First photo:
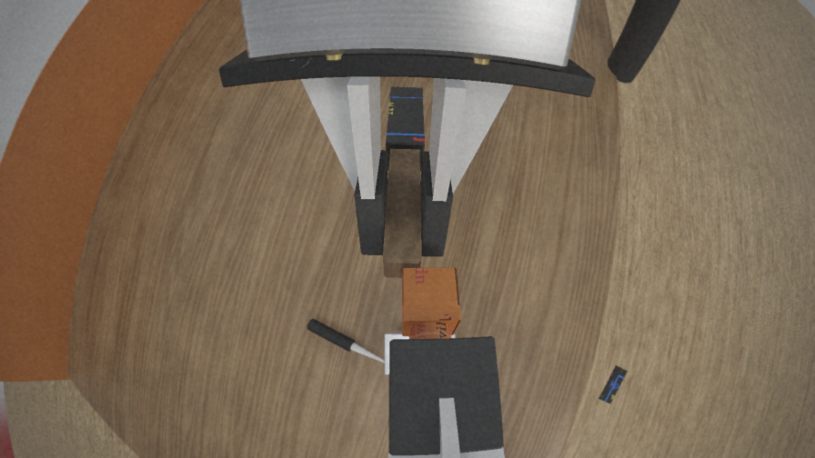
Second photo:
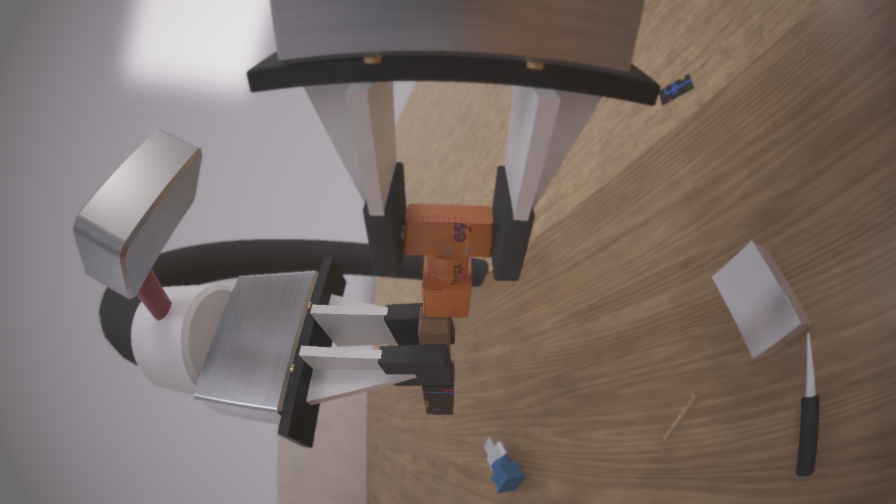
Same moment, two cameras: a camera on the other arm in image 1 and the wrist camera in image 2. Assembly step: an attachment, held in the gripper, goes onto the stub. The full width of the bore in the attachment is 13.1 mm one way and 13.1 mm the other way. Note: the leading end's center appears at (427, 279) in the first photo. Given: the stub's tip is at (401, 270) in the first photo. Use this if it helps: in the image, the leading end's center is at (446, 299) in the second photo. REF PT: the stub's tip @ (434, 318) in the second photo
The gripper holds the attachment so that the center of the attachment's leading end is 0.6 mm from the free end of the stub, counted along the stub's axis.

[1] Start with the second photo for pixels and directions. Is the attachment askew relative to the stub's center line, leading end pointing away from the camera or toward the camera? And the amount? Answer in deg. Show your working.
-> Leading end at (446, 299)
30 mm back along its center line: (448, 246)
If it were straight, that would be at (445, 248)
The difference has a component of 1.5 px away from the camera
At about 2.18 px/mm, that's 1.5 / 2.18 = 0.7 mm
Its tail end leans asin(0.7 / 30) = 1° that way, so its leading end points toward the camera
=> Toward, 1°
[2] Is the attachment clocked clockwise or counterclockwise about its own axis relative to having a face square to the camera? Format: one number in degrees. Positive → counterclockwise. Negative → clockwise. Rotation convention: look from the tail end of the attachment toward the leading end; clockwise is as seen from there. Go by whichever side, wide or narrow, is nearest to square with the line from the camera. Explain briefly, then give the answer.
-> Across its leading end, its midline runs from (424, 298) to (468, 300)
Square to the camera, that would run from (424, 298) to (468, 300)
So it's rolled about 0°
=> 0
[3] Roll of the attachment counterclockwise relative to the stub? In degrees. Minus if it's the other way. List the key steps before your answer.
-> Across its leading end, its midline runs from (424, 298) to (468, 300)
Matched to the stub, that would run from (424, 298) to (468, 300)
So it's rolled about 0°
=> 0
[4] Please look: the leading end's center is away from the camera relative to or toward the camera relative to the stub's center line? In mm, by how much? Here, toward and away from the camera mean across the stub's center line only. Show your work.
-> The second photo: leading end at (446, 299), stub at (434, 318)
The first photo: leading end at (427, 279), stub at (401, 270)
Let g be the gap along the axis, d the offset away from the second photo's camera, and s the offset to the right in the second photo
s ≈ 5.0 mm
In the second photo it looks 7.4 mm out along the axis: 0.53 g + 0.85 d - 0.03 s = 7.4
In the first photo it looks 2.6 mm out along the axis: 0.88 g - 0.03 d + 0.48 s = 2.6
Solving: g = 0.5 mm, d = 8.6 mm
=> Away, 8.6 mm
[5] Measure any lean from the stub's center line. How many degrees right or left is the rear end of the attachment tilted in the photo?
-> 2° right.
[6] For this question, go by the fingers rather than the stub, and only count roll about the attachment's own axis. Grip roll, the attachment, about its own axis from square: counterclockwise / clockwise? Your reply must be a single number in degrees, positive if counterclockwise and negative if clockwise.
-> 0
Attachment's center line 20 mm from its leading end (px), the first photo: (430, 336)
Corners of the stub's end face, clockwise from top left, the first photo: (385, 262), (418, 263), (416, 278), (386, 277)
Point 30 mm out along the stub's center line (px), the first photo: (399, 361)
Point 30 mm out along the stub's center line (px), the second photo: (431, 269)
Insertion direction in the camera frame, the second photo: [0.00, 0.68, 0.74]
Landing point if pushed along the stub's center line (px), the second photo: (446, 300)
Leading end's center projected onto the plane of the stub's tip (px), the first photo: (427, 277)
